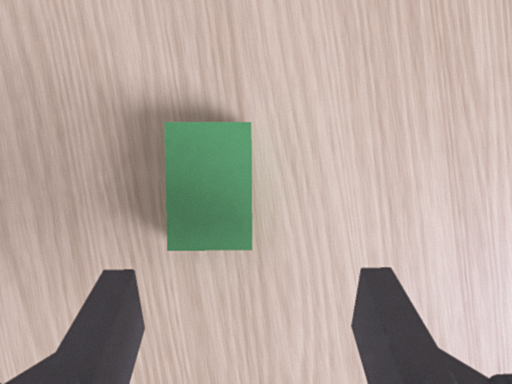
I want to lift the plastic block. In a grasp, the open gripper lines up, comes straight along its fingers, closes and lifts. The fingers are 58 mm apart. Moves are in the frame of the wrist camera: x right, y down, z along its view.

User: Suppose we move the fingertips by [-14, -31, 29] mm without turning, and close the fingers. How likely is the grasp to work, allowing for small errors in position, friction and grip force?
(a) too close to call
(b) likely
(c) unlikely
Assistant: a
